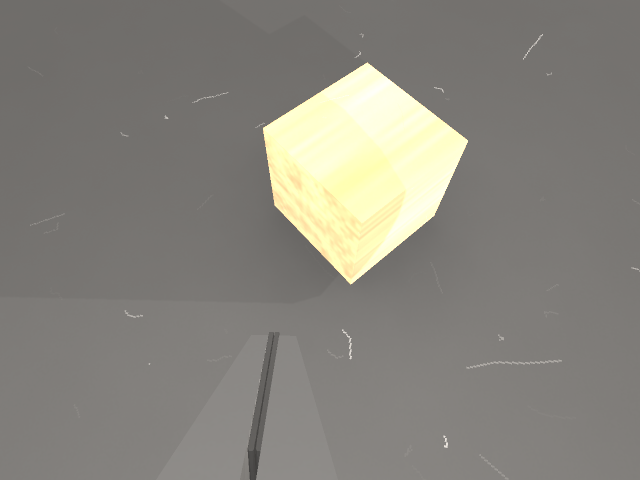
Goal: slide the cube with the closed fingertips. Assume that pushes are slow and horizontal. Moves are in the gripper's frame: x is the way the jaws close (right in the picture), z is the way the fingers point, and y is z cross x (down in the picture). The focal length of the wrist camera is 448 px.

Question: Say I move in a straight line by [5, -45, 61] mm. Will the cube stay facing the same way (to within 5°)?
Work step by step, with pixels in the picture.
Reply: The push goes from [275, 357] to [306, 110].
In the picture, it goes mostly up.
The center of mass is at [358, 177]. Projected to the push's height, it's at [363, 143].
The push's line passes left of the center of mass.
Pushing up, left of the center of mass, turns it clockwise.
Answer: No
